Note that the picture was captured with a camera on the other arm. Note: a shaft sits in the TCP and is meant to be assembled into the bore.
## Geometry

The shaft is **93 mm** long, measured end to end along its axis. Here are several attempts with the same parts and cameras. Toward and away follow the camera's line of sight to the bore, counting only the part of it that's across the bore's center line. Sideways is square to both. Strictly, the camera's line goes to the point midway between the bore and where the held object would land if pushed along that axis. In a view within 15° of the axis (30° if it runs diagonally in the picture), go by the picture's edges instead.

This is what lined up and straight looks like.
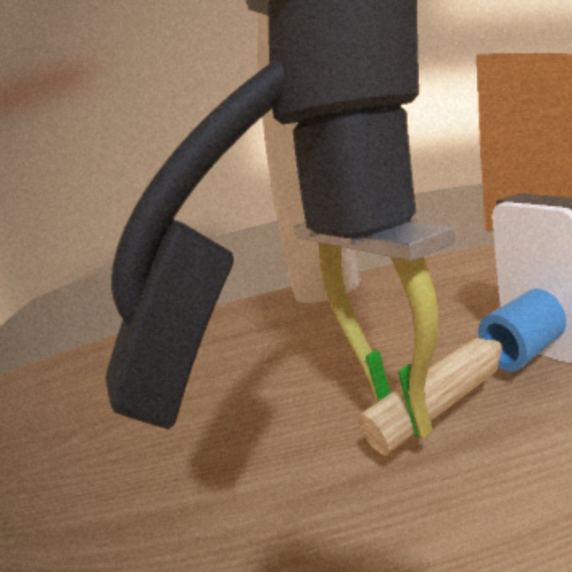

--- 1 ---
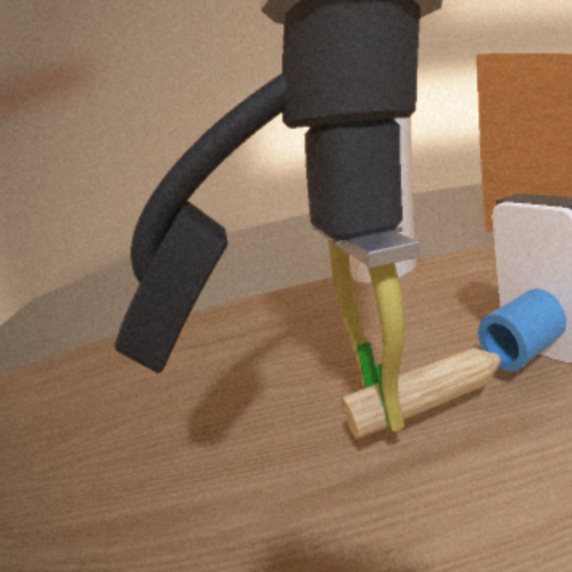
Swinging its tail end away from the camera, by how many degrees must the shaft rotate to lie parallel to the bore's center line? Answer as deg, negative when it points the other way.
-9

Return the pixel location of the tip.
(497,359)

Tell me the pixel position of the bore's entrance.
(501,343)

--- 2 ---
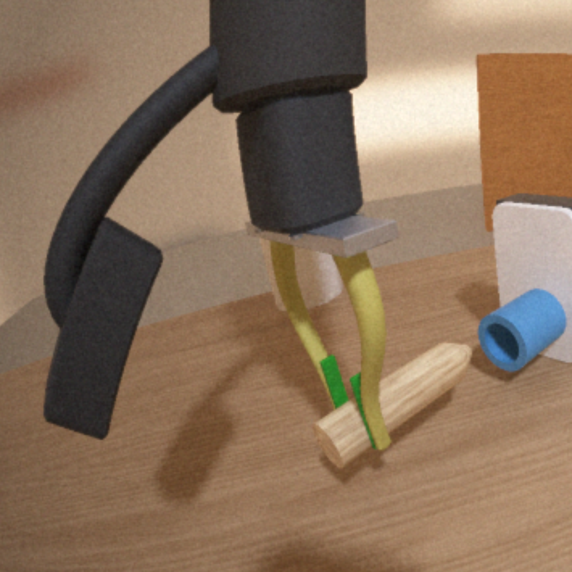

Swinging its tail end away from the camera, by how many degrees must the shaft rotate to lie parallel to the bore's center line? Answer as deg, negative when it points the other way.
0

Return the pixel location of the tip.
(467,350)

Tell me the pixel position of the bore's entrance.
(501,343)

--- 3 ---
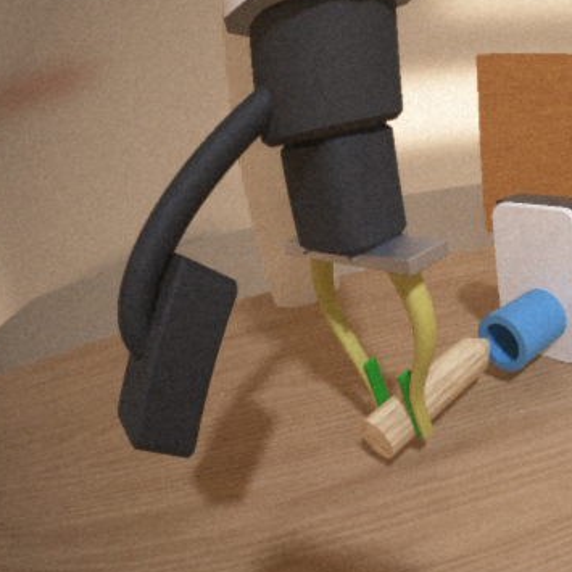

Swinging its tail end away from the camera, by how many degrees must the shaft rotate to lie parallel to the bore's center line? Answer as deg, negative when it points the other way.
2

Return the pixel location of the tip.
(486,343)

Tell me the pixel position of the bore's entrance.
(501,343)

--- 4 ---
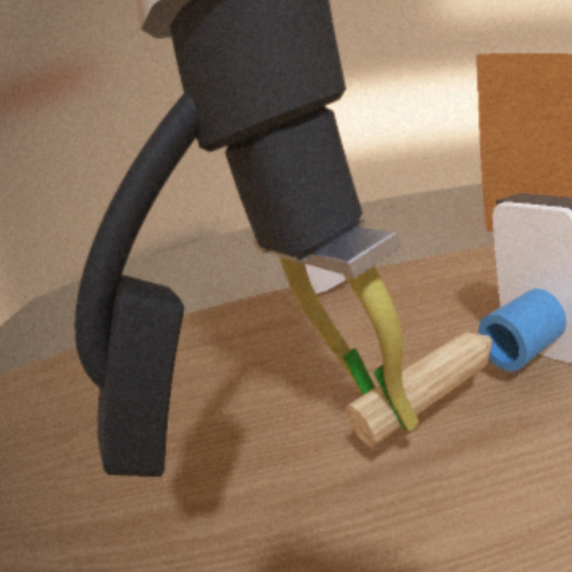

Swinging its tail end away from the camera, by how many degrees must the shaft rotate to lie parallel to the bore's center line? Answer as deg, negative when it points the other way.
-1

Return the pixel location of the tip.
(488,340)

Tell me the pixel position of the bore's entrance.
(501,343)

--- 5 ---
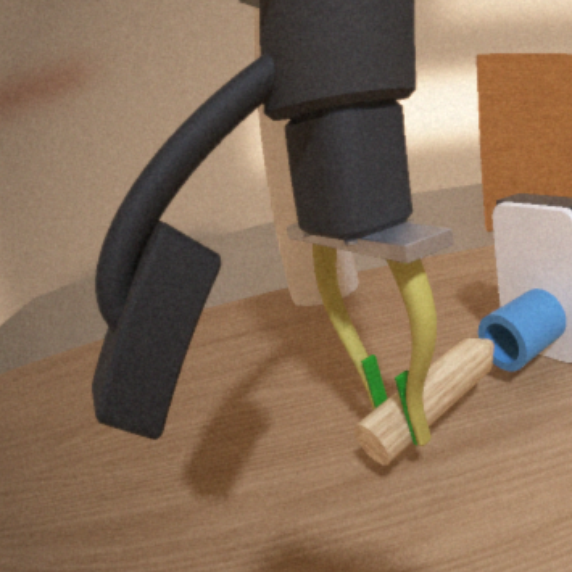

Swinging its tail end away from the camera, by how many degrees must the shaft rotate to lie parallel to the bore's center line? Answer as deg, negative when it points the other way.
2

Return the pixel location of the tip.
(489,344)

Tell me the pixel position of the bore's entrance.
(501,343)

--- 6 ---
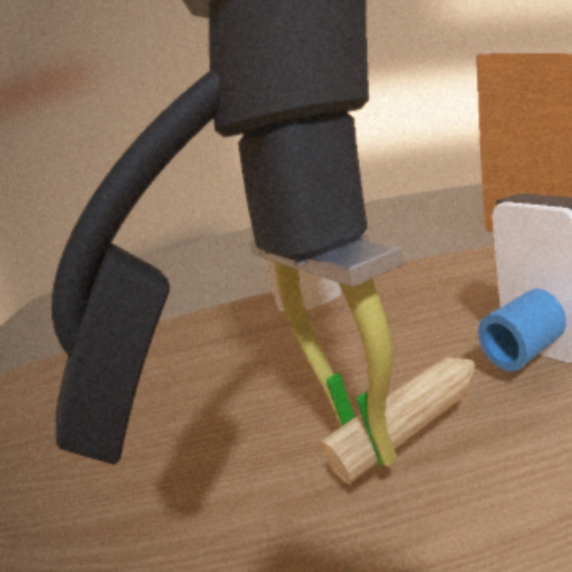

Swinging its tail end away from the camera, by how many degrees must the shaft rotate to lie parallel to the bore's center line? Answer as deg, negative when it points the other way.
0

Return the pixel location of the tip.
(471,364)

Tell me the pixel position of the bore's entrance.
(501,343)

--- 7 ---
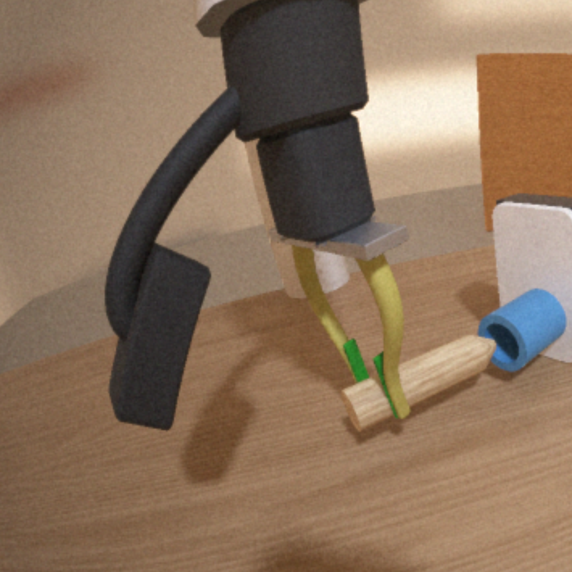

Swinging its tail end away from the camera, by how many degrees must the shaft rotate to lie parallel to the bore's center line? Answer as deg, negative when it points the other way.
-9

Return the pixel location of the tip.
(493,344)

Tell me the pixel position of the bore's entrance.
(501,343)
